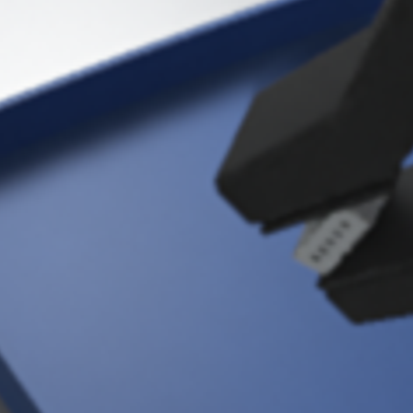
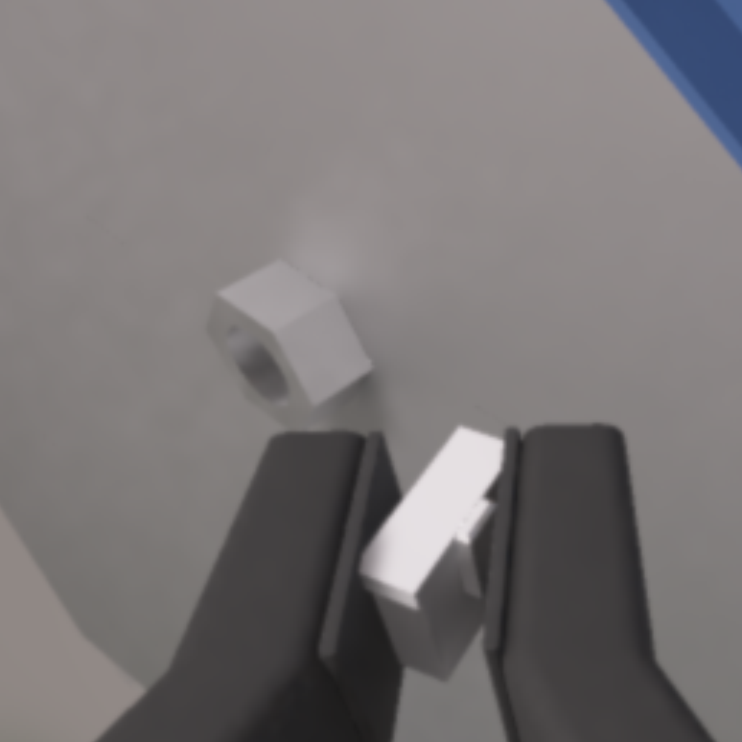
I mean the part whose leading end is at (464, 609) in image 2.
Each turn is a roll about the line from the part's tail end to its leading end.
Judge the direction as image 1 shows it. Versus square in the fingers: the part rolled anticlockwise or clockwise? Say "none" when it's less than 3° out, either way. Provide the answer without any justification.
anticlockwise

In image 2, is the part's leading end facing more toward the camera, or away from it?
away

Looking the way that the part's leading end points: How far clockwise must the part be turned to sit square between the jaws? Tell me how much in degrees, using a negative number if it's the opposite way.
-25

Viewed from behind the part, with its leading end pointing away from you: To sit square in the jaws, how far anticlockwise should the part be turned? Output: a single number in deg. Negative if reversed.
+25

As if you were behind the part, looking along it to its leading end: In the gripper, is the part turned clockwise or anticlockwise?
clockwise
